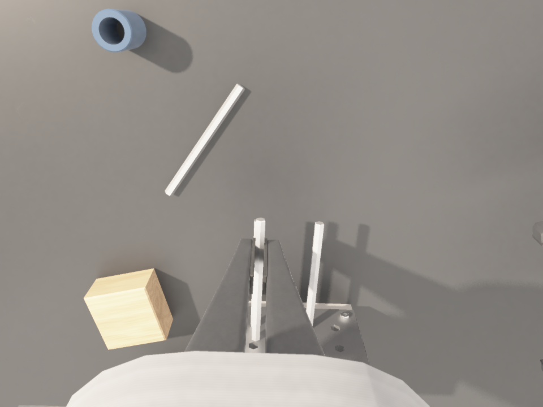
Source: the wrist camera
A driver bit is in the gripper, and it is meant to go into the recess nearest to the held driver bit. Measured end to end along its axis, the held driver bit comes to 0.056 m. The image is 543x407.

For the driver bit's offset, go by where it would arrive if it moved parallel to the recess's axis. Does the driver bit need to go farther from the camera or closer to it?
Closer to the camera, by 4.0 mm.

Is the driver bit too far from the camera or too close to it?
Too far from the camera, by 4.0 mm.

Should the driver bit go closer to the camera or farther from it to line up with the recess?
Closer

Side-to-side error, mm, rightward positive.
0.9 mm

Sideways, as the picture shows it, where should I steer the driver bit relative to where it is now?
Further left

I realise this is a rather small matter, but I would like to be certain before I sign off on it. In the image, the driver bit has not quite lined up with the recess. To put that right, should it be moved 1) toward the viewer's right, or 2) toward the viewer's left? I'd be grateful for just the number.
2
